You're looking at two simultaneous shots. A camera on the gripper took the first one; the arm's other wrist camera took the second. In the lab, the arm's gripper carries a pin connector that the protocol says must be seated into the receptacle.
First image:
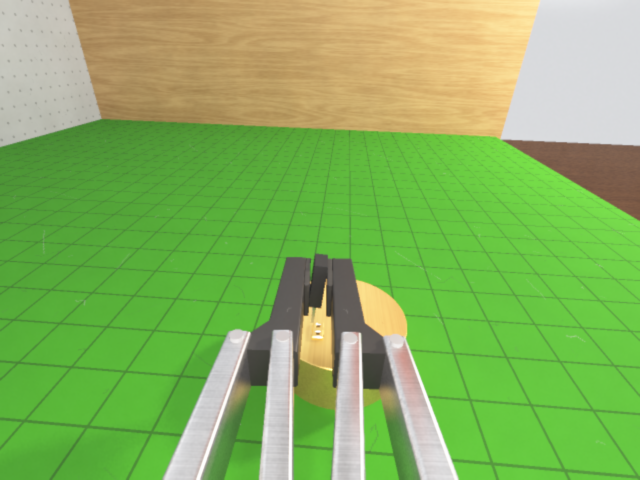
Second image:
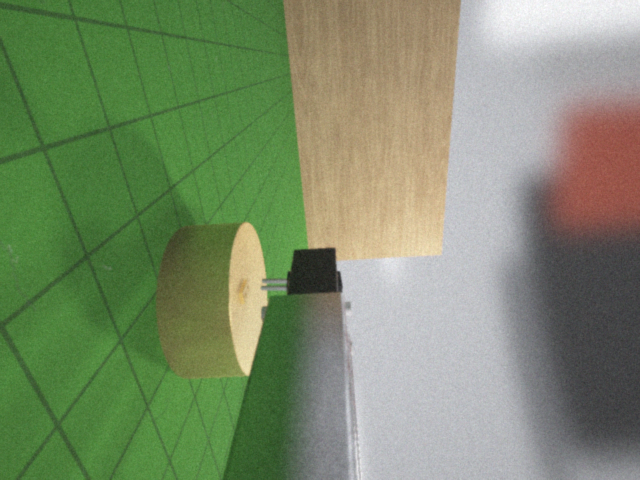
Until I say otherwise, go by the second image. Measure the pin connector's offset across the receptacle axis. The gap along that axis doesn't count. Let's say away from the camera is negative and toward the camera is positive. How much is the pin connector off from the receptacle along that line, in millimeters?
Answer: +1 mm
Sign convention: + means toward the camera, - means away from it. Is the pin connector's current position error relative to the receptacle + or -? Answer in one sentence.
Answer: The error is +.
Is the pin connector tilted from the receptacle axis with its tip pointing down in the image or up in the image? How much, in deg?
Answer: Up, 3 degrees
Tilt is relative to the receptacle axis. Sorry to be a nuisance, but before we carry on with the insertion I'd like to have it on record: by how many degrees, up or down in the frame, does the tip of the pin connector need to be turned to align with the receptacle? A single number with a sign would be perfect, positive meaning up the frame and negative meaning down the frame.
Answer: -3°
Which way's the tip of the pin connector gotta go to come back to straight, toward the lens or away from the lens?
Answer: Away
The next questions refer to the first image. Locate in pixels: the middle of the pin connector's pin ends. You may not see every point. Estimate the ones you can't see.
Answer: (312, 318)
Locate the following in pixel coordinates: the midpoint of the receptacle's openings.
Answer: (317, 329)
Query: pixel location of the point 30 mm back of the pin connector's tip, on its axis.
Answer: (320, 267)
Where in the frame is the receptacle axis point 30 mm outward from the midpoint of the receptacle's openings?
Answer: (319, 281)
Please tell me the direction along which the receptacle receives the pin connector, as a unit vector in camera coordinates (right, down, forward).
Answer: [-0.03, 0.87, 0.49]
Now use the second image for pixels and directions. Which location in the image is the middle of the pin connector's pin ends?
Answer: (261, 284)
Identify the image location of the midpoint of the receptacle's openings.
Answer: (247, 291)
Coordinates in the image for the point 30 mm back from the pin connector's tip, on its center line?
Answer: (331, 284)
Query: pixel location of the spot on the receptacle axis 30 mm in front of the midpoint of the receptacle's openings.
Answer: (316, 287)
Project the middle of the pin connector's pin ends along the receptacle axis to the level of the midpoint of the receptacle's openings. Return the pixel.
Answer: (246, 285)
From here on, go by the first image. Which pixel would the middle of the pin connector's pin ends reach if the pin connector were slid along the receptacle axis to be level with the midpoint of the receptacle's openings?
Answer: (312, 328)
